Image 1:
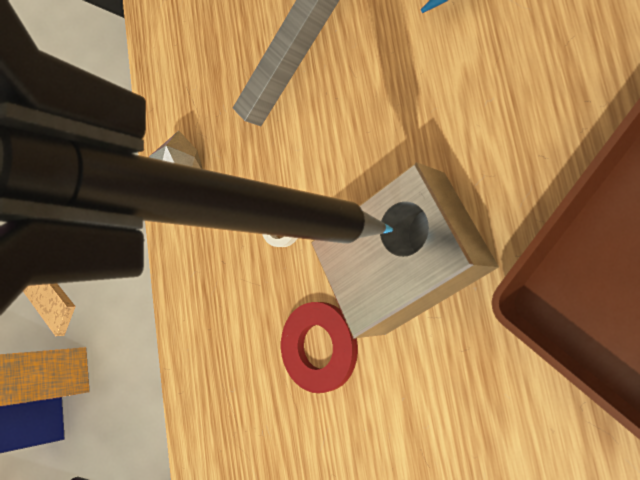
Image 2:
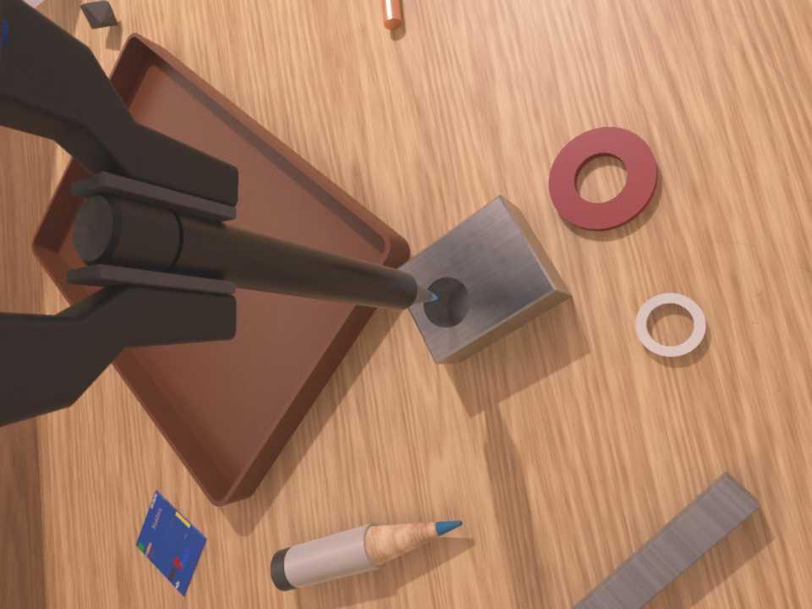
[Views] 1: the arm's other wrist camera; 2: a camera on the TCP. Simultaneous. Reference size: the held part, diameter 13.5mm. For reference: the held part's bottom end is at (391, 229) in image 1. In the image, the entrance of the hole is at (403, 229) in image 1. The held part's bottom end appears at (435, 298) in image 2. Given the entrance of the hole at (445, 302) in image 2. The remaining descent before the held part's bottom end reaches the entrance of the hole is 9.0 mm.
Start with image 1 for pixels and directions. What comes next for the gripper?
It's lined up and straight, so slide it straight in.
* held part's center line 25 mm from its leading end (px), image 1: (351, 223)
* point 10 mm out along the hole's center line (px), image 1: (389, 226)
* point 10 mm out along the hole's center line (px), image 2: (434, 300)
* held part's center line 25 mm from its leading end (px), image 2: (403, 291)
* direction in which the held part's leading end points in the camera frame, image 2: [0.49, 0.08, 0.87]
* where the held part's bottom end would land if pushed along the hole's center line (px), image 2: (445, 300)
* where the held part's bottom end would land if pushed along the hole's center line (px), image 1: (403, 231)
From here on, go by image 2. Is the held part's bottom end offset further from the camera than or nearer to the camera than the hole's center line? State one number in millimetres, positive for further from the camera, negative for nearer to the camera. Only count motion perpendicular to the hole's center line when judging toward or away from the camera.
+0.2
